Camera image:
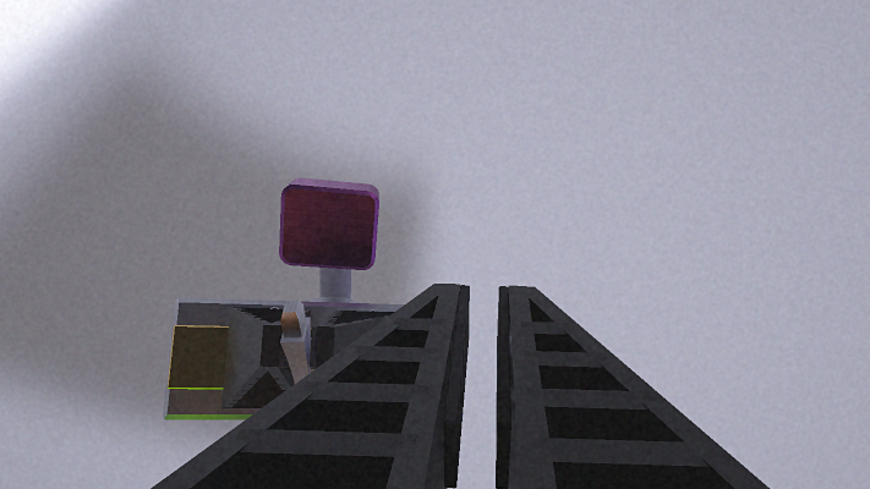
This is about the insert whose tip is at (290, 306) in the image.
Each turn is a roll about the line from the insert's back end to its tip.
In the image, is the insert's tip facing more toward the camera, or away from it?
toward
